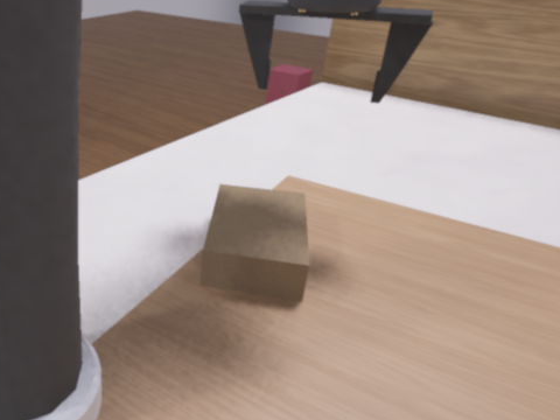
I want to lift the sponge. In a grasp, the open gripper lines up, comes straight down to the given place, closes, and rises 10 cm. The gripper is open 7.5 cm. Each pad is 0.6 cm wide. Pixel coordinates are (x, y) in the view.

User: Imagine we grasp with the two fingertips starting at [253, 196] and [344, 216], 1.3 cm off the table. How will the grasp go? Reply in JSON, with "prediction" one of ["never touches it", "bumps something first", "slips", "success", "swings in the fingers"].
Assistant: {"prediction": "never touches it"}
